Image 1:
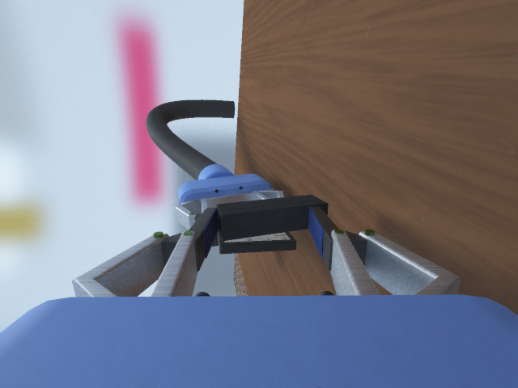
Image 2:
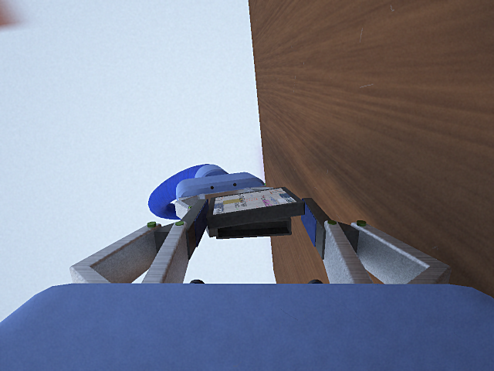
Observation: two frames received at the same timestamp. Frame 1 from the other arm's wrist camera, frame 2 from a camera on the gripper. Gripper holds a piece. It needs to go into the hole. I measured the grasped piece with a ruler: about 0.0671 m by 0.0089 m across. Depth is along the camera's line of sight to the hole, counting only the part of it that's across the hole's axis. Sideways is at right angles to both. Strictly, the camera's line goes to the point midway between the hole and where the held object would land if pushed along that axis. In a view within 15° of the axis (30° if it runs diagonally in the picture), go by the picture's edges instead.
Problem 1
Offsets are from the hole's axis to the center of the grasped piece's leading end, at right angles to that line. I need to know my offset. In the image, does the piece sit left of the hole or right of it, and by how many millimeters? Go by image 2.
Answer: Left of it, 2.9 mm

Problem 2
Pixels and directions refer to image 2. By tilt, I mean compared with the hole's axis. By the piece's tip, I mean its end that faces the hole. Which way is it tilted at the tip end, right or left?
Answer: left

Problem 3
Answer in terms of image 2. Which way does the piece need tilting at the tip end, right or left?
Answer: Right

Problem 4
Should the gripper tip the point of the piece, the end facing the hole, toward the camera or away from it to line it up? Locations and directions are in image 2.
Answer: Toward the camera

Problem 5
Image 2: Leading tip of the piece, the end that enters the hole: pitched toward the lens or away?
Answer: Away

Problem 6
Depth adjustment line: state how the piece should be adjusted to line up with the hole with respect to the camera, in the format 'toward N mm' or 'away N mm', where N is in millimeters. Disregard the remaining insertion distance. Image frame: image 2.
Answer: away 38.2 mm

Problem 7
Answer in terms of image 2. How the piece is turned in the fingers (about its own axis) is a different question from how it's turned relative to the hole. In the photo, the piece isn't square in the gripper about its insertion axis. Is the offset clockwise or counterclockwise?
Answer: Counterclockwise

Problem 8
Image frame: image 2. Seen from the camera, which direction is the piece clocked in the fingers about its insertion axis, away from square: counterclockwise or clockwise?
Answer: counterclockwise

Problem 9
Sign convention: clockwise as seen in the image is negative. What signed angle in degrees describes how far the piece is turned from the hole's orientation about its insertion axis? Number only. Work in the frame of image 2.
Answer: 4

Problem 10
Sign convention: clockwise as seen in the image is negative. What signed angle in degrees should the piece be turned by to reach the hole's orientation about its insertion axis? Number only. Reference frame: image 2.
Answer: -4
